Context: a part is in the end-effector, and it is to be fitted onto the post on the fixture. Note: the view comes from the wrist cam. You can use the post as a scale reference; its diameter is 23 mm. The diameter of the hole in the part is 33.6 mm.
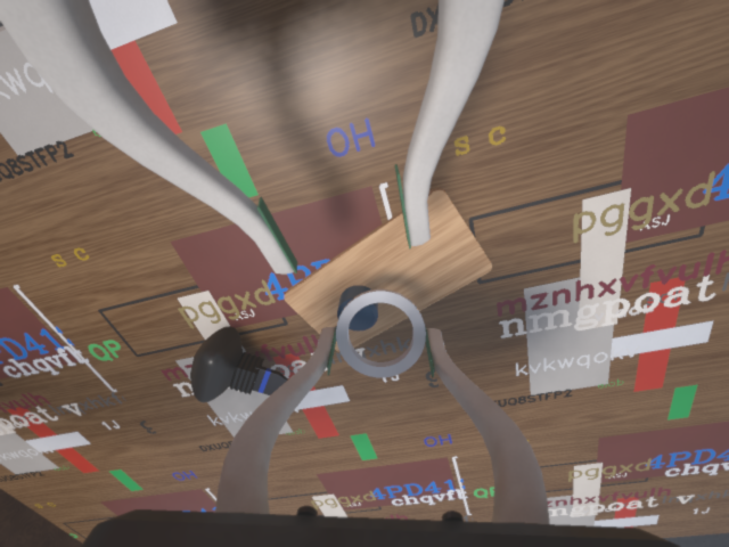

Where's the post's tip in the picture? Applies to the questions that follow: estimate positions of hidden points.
(357, 317)
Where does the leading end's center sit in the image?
(380, 331)
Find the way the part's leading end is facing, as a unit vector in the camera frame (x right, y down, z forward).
[0.04, -0.15, 0.99]
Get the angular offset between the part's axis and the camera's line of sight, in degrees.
17°
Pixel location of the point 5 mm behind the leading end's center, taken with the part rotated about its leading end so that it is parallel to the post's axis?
(380, 337)
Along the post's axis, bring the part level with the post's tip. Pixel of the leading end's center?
(380, 317)
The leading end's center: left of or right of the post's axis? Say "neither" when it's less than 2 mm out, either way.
Right
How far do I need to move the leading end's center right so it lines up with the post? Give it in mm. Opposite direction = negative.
-12.9
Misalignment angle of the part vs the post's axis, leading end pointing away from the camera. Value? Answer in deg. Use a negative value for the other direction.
+22
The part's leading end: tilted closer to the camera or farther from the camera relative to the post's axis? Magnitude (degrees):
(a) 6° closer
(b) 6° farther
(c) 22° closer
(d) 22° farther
d
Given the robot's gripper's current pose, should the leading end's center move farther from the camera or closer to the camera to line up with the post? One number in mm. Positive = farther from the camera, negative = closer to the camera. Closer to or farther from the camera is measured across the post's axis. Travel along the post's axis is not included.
+0.6
